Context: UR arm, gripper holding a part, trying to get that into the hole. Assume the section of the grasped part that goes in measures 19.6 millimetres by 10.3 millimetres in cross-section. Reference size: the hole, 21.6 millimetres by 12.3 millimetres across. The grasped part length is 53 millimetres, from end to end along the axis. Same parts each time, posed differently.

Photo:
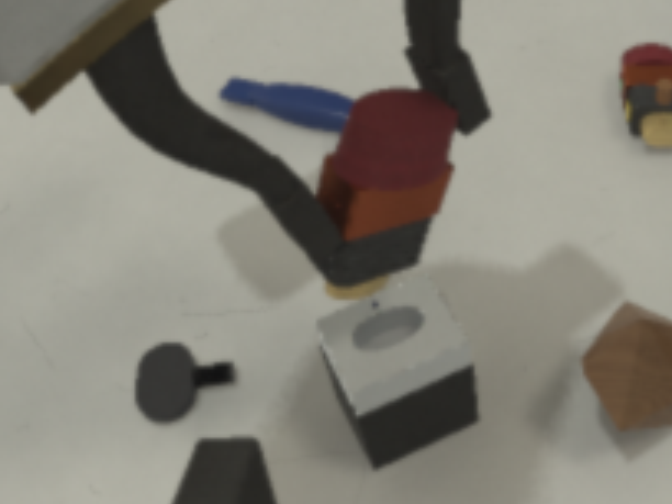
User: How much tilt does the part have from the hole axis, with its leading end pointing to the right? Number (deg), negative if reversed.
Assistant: -21
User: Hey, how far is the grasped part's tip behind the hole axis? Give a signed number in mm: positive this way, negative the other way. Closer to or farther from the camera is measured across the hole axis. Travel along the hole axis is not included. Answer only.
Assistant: -1.5
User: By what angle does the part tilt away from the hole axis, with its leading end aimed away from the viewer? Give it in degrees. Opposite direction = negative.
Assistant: -5
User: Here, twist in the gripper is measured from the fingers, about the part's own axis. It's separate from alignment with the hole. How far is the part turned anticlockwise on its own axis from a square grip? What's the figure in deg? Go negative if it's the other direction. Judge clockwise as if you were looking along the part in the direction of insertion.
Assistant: -3
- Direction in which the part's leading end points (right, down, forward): [-0.33, 0.69, 0.65]

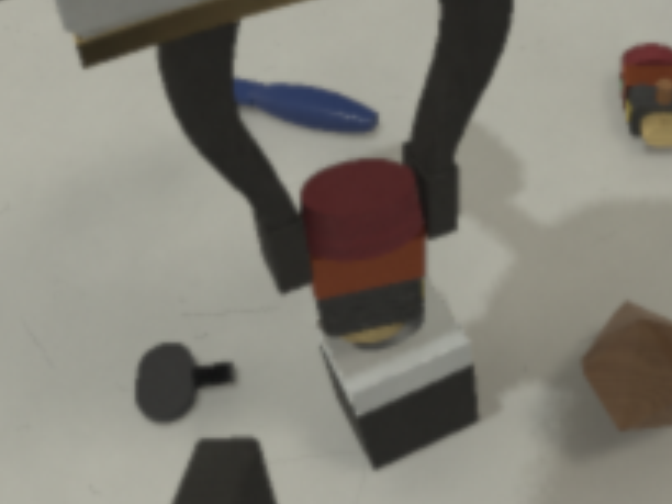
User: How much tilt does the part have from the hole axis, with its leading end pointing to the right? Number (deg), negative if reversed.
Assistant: -4
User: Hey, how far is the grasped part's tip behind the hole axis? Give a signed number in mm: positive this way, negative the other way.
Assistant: -1.3
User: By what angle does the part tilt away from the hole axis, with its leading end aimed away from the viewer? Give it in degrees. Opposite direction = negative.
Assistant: -1
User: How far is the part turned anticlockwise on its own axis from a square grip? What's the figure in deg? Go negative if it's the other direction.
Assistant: -11
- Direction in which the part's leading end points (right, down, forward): [-0.07, 0.61, 0.79]
